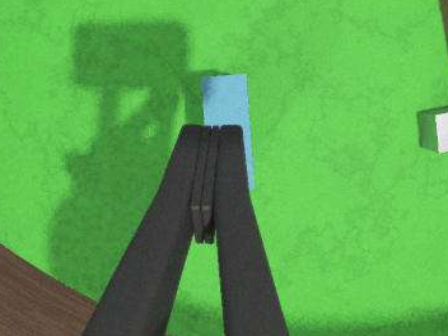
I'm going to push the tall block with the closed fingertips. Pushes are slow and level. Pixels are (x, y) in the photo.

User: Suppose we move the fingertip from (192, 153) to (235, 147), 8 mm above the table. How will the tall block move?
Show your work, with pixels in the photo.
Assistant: In the photo, it goes mostly right.
The center of mass is at (232, 124). Projected to the push's height, it's at (234, 119).
The push's line passes below the center of mass.
Pushing right, below the center of mass, turns it counterclockwise.
Answer: It slides, and turns counterclockwise by about 30° (seen from above).
